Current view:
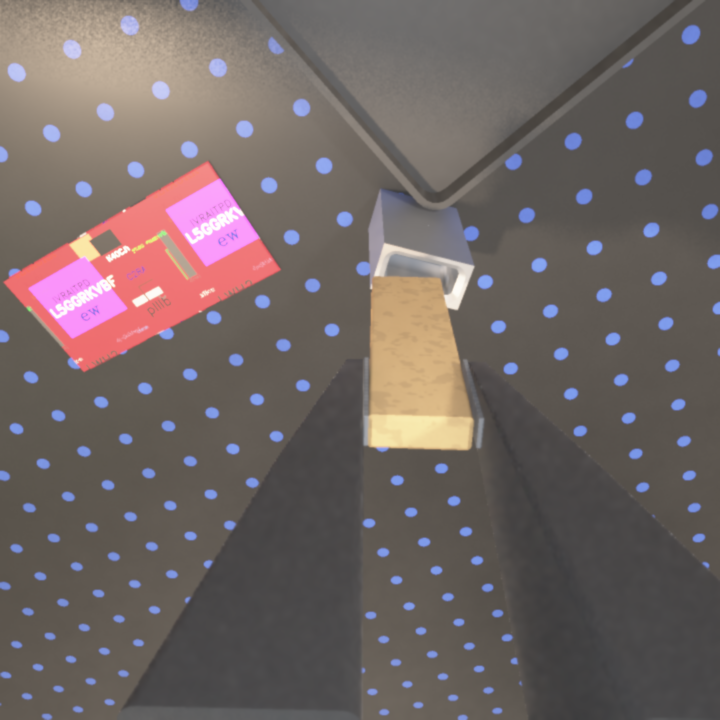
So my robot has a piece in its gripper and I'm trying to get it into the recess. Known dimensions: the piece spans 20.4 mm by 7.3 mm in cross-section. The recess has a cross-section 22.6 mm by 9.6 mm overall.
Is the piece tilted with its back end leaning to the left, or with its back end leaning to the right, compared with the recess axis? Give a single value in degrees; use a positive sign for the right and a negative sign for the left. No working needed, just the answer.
0

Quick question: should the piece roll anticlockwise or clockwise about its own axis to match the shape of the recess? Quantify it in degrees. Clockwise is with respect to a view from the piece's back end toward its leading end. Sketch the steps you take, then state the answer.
Across its leading end, its midline runs from (374, 286) to (437, 288)
Matched to the recess, that would run from (375, 279) to (435, 295)
So it's rolled about 14° anticlockwise
Answer: Clockwise, 14 degrees

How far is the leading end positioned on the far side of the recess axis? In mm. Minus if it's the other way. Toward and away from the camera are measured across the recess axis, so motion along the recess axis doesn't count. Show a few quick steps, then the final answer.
Leading end at (405, 287), recess at (421, 277)
Gap along the axis ≈ 9.4 mm
Pushed straight in, it lands at (404, 274)
Its miss has a component of 6.0 px nearer to the camera
Scale that way ≈ 2.91 px/mm
Offset = 6.0 / 2.91 = 2.1 mm
Answer: -2.1

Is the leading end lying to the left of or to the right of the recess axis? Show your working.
Leading end at (405, 287), recess at (421, 277)
Gap along the axis ≈ 9.4 mm
Pushed straight in, it lands at (404, 274)
Its miss has a component of 16.9 px to the left
Scale that way ≈ 3.23 px/mm
Offset = 16.9 / 3.23 = 5.2 mm
Answer: Left

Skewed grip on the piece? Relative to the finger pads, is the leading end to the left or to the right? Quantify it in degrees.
Right, 1 degree

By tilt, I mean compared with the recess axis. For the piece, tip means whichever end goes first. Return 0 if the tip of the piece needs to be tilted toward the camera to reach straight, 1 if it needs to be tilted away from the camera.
0
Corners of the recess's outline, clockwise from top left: (391, 255), (461, 272), (451, 299), (382, 282)
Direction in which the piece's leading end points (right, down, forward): [0.03, -0.42, 0.91]
